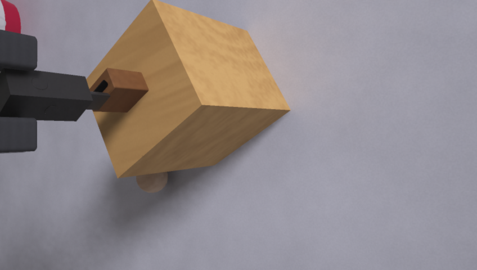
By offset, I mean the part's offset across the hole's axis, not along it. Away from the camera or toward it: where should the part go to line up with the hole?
Away from it

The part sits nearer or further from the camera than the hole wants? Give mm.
Nearer, 4 mm.

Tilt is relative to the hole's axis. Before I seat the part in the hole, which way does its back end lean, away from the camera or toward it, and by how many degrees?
Away from the camera, by 3.3 degrees.

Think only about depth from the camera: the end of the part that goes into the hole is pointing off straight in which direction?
Toward the camera

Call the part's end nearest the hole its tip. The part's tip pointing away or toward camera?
toward

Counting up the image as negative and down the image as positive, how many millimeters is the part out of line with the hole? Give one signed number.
+4 mm
